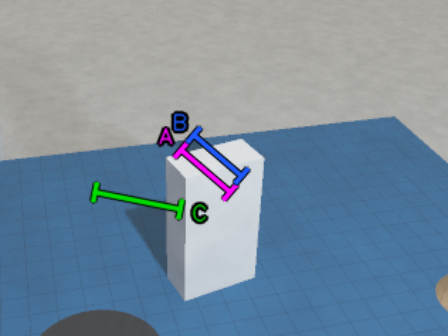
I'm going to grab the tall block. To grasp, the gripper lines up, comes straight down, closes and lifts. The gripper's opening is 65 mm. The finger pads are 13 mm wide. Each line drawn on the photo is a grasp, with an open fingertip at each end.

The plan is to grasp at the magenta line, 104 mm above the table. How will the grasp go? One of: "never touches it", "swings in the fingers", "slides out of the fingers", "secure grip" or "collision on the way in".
secure grip
